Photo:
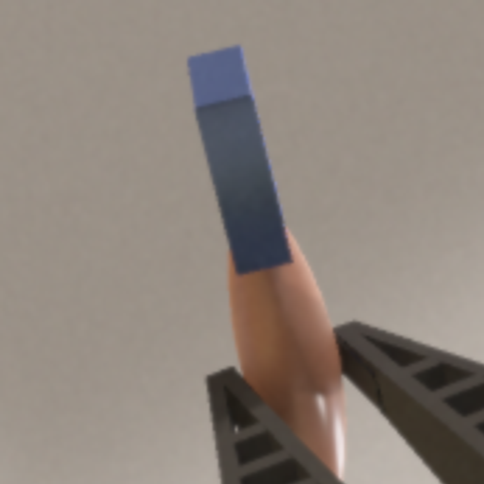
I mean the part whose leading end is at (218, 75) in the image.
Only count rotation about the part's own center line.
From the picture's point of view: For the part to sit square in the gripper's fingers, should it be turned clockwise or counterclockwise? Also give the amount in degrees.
Counterclockwise, 16°
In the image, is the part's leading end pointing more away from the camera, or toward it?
Toward
